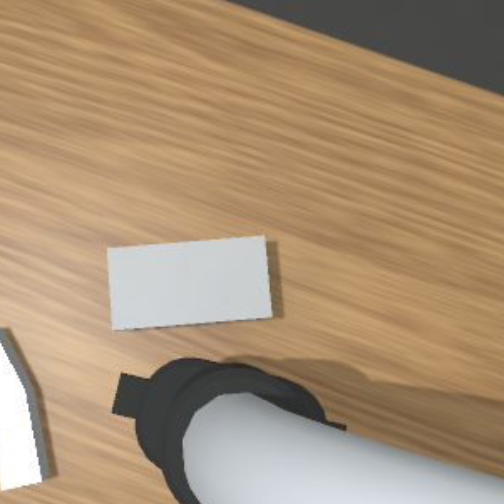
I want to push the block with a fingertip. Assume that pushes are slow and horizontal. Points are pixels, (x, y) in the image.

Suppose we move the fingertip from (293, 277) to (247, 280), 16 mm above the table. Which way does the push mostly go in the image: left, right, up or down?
left

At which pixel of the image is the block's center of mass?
(189, 284)

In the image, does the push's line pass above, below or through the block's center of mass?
Through it

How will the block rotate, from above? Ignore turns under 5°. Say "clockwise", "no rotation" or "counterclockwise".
no rotation
